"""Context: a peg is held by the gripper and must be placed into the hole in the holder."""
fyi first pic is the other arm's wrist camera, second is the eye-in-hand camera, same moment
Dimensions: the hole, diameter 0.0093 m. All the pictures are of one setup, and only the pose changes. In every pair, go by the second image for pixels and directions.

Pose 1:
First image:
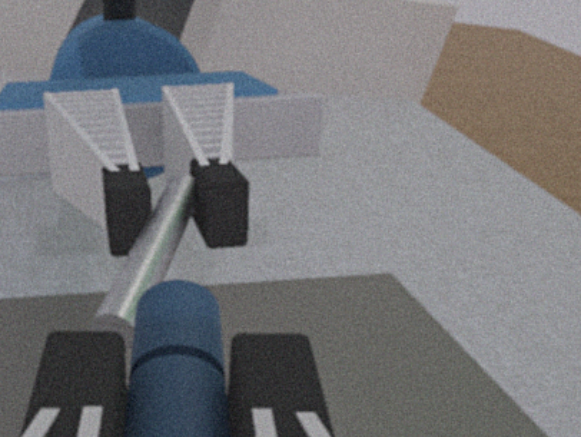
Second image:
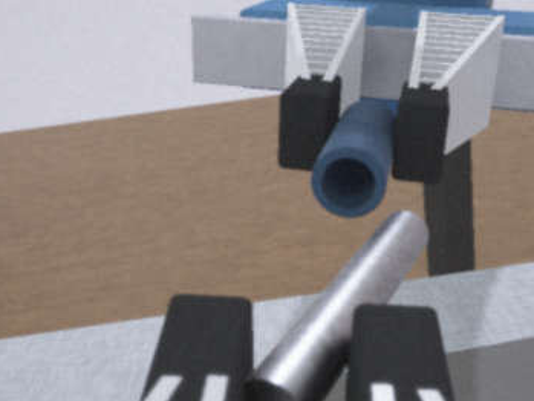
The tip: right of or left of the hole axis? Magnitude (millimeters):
11.0 mm right
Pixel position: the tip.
(404, 232)
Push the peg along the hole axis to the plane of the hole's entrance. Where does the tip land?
(405, 226)

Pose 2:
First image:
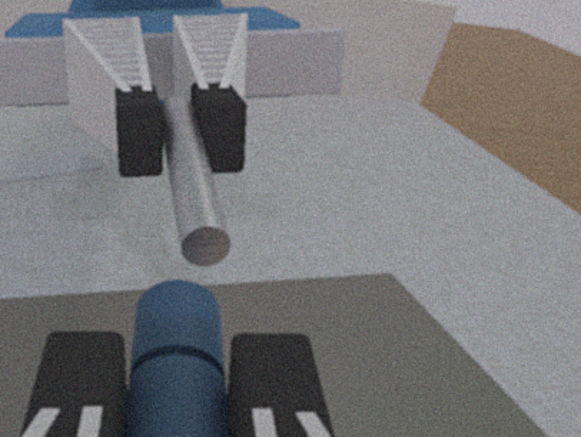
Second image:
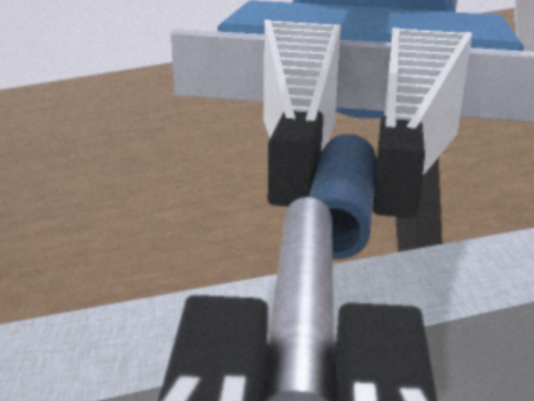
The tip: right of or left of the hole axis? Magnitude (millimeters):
5.3 mm left
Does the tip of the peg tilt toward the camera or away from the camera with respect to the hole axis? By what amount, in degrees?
4 degrees away
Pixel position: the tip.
(307, 219)
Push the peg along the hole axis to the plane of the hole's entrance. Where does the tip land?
(313, 197)

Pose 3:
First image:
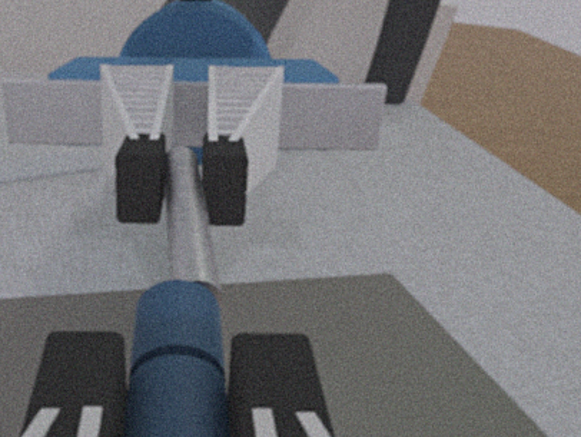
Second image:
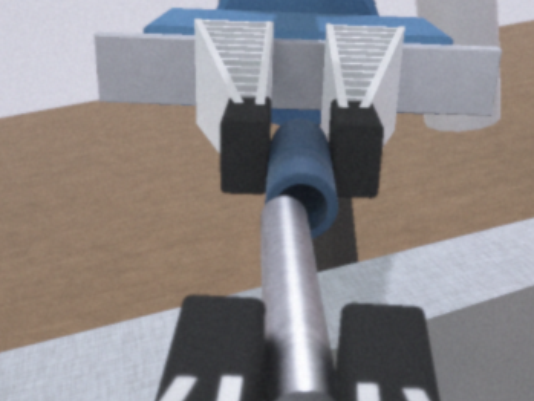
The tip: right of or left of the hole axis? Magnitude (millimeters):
3.0 mm left
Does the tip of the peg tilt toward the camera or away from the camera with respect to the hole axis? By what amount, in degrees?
0 degrees
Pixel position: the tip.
(283, 218)
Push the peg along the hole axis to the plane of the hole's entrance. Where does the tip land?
(283, 210)

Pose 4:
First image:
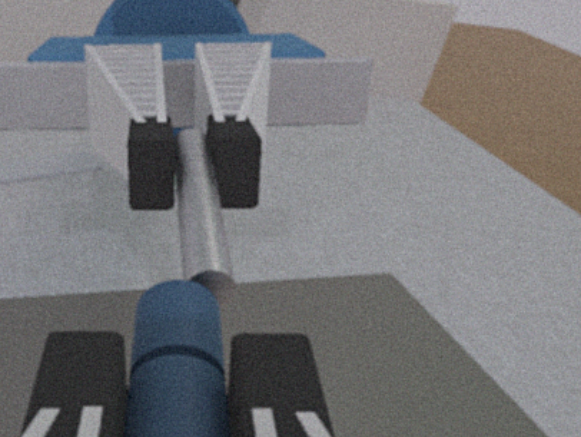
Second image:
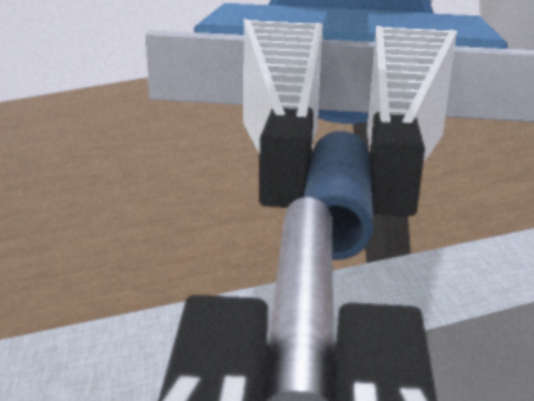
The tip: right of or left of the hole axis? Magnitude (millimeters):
5.0 mm left
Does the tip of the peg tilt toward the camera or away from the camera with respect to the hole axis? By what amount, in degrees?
2 degrees away
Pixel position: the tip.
(307, 219)
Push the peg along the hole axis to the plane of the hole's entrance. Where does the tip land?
(308, 214)

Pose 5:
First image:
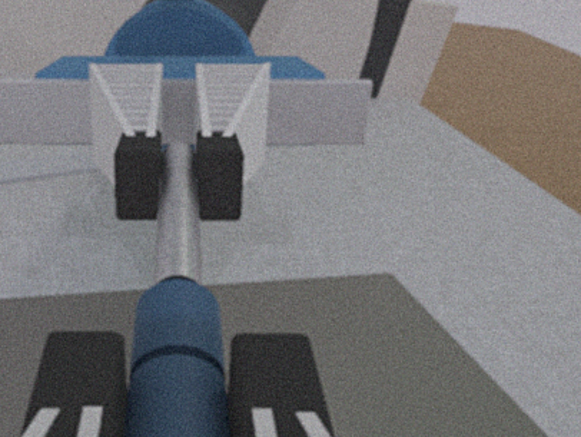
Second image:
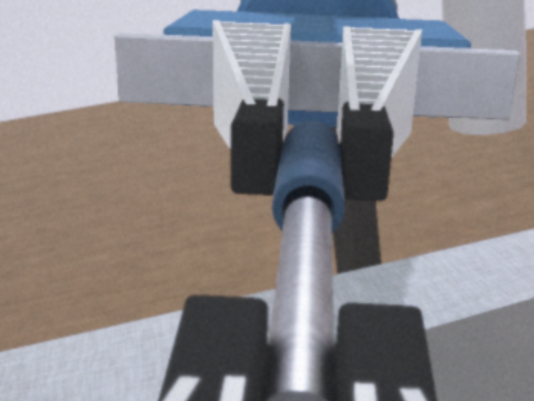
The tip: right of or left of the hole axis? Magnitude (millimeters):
0.0 mm
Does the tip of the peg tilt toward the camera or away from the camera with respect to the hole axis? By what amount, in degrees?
0 degrees
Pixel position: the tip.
(307, 219)
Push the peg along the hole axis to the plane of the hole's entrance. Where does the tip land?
(308, 209)
